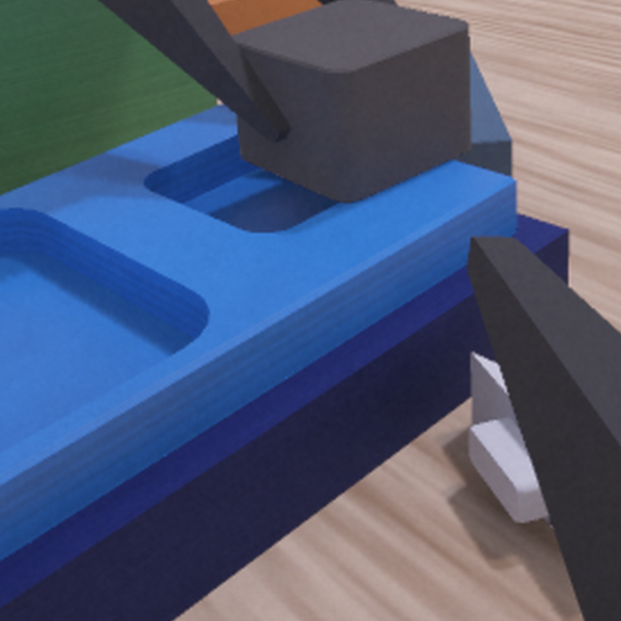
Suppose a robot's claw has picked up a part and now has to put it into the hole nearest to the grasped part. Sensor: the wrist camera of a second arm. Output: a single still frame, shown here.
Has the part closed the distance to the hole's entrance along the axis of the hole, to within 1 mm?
Yes
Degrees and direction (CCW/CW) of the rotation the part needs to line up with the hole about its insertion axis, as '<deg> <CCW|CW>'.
5 CCW
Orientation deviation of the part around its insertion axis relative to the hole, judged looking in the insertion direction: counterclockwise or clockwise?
clockwise
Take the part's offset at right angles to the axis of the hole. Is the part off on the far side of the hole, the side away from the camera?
Yes
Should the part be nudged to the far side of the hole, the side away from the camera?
No
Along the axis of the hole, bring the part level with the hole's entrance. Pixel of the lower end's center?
(353, 153)
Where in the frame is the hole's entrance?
(271, 171)
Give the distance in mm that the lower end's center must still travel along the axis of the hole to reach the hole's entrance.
0.2 mm
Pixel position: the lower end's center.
(353, 153)
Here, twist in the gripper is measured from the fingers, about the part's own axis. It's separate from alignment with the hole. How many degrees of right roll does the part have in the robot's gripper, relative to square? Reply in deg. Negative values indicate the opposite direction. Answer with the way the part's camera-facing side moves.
0
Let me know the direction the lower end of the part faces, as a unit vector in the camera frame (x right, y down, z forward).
[0.13, 0.91, 0.39]
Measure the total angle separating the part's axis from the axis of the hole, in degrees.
0°
